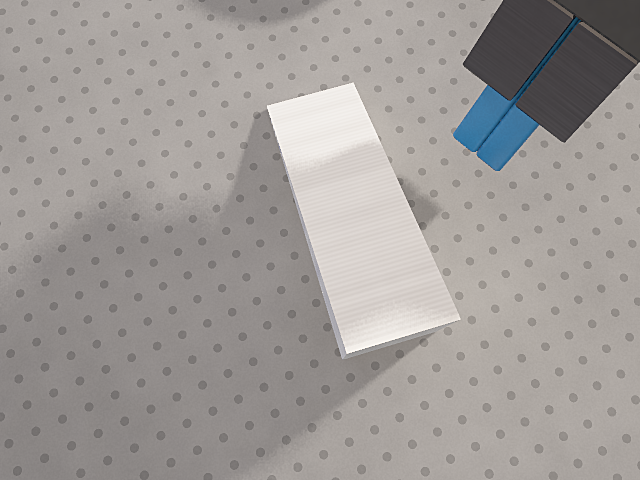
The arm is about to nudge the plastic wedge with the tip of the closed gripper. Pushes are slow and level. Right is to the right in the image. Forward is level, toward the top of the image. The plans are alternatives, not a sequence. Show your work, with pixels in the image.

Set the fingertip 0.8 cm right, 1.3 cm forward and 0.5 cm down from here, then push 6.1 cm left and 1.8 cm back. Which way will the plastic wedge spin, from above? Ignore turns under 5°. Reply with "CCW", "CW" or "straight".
Center of mass: (361, 243)
Path: (492, 125) to (349, 164)
Looking along the push, its line passes 3.4 cm right of the center of mass.
Pushing on the right turns it counterclockwise.
Answer: CCW

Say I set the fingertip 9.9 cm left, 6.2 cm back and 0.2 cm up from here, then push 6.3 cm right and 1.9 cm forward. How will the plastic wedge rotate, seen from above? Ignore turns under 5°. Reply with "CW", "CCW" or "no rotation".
Center of mass: (361, 243)
Path: (233, 298) to (396, 251)
Looking along the push, its line passes 0.8 cm right of the center of mass.
Pushing on the right turns it counterclockwise.
Answer: CCW

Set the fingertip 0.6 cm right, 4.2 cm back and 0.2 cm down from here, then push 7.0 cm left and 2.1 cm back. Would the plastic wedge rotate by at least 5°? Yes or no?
Center of mass: (361, 243)
Path: (501, 250) to (324, 302)
Looking along the push, its line passes 1.9 cm left of the center of mass.
Pushing on the left turns it clockwise.
Answer: Yes

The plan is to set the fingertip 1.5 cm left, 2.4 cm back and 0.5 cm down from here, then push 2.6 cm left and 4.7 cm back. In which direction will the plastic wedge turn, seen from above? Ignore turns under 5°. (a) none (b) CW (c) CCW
Center of mass: (361, 243)
Path: (442, 207) to (381, 323)
Looking along the push, its line passes 2.2 cm left of the center of mass.
Pushing on the left turns it clockwise.
Answer: b

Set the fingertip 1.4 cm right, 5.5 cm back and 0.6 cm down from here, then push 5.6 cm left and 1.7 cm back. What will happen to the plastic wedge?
Center of mass: (361, 243)
Path: (519, 283) to (379, 325)
Looking along the push, its line passes 3.3 cm left of the center of mass.
Pushing on the left turns it clockwise.
Answer: It slides, and turns clockwise by about 25° (seen from above).

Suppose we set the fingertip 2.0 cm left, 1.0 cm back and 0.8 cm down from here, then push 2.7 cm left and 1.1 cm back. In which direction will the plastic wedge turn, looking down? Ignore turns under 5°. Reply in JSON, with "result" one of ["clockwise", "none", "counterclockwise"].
Center of mass: (361, 243)
Path: (428, 178) to (364, 203)
Looking along the push, its line passes 1.6 cm right of the center of mass.
Pushing on the right turns it counterclockwise.
Answer: {"result": "counterclockwise"}
